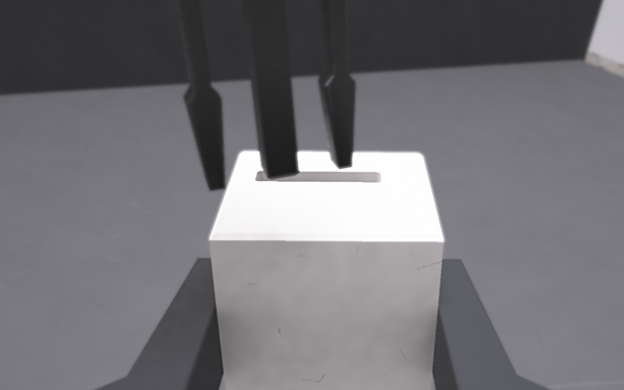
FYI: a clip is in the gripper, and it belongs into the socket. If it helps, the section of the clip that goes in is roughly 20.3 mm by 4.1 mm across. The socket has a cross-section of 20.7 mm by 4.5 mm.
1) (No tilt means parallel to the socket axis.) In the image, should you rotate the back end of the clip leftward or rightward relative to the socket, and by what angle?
Rightward, 3°
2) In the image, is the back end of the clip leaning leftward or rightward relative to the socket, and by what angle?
Leftward, 3°
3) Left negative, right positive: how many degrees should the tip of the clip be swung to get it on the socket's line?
-3°
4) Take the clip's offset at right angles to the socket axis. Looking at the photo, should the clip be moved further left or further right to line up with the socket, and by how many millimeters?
Further right, 5.5 mm
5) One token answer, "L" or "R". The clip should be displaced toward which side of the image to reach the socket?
R
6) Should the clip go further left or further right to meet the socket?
right
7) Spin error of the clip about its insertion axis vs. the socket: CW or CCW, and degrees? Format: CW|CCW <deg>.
CCW 19
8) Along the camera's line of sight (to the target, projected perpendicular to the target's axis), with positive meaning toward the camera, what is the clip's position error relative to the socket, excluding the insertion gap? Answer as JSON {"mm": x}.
{"mm": 23.1}
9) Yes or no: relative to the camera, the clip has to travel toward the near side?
No
